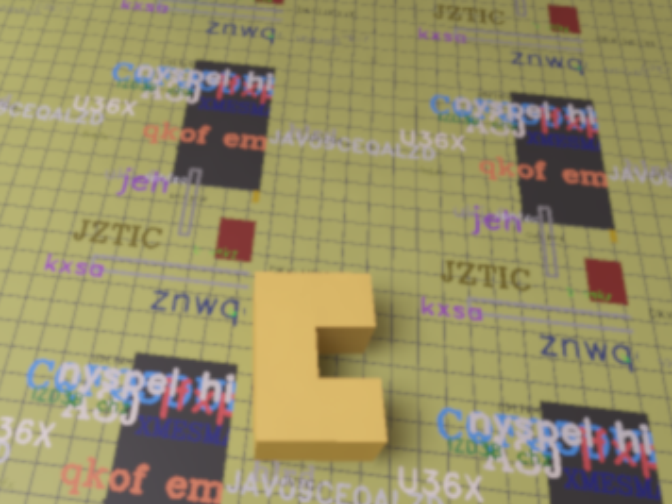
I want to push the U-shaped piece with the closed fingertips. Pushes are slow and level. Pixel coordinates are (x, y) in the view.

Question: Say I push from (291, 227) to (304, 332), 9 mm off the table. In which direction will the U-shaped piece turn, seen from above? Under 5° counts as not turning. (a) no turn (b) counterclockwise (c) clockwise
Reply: a
